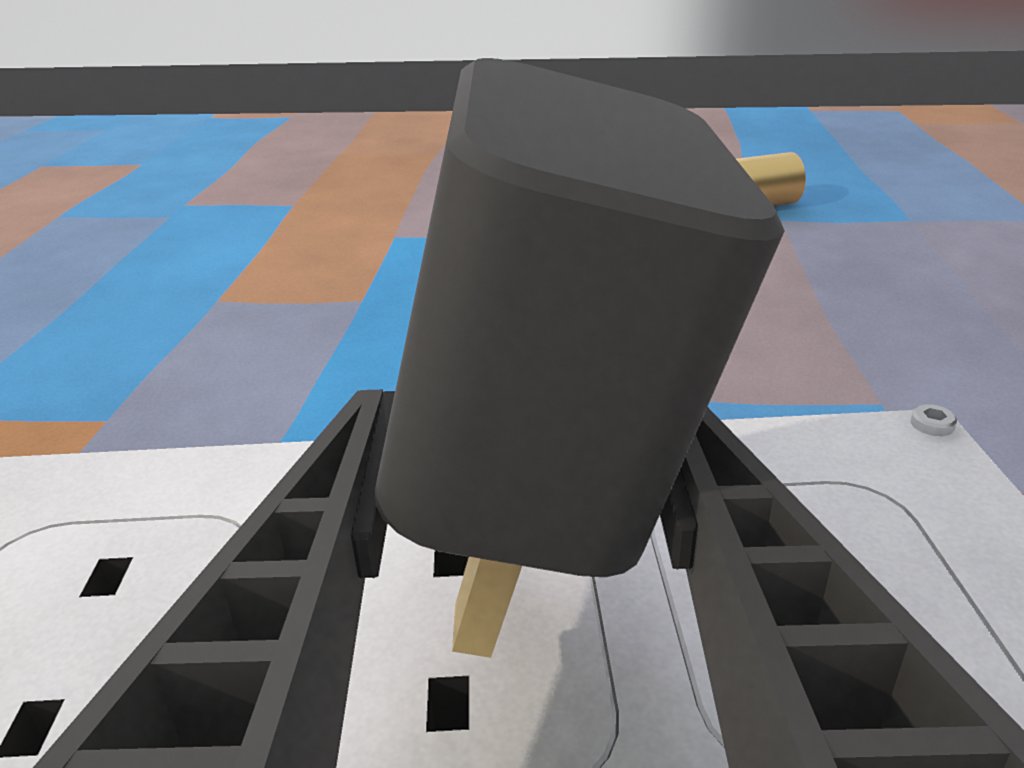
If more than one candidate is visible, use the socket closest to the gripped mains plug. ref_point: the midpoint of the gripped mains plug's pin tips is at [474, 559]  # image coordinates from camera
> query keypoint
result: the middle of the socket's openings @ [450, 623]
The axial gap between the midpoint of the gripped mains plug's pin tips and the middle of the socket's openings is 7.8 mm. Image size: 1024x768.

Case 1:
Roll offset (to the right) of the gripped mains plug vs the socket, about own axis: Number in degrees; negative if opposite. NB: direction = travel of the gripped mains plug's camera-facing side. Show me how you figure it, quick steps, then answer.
Across its tip, its midline runs from [457, 556] to [491, 562]
Matched to the socket, that would run from [457, 556] to [491, 561]
So it's rolled about 2° to the left
=> -2

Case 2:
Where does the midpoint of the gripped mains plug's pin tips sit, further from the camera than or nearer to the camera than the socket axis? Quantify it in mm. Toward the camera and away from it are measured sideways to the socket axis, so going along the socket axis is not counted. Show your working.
Tip at [474, 559], socket at [450, 623]
Gap along the axis ≈ 7.8 mm
Pushed straight in, it lands at [478, 607]
Its miss has a component of 12.7 px further from the camera
Scale that way ≈ 6.39 px/mm
Offset = 12.7 / 6.39 = 2.0 mm
=> Further, 2.0 mm

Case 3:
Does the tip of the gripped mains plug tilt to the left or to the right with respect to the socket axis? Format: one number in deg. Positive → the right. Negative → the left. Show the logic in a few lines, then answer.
Tip at [474, 559]
50 mm back along its center line: [602, 132]
If it were straight, that would be at [441, 116]
The difference has a component of 158.8 px to the right
At about 11.84 px/mm, that's 158.8 / 11.84 = 13.4 mm
Its upper end leans asin(13.4 / 50) = 16° that way, so its tip points to the left
=> -16

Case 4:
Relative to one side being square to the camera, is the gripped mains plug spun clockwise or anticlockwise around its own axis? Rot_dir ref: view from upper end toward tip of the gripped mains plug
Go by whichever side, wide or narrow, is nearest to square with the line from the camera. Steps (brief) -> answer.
Across its tip, its midline runs from [457, 556] to [491, 562]
Square to the camera, that would run from [457, 554] to [491, 564]
So it's rolled about 10° anticlockwise
=> Anticlockwise

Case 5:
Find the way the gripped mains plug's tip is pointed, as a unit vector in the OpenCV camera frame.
[-0.24, 0.83, 0.51]

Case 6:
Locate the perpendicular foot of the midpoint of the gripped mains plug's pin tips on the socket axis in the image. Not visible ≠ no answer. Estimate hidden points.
[445, 574]

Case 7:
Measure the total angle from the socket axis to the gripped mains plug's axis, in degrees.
16°
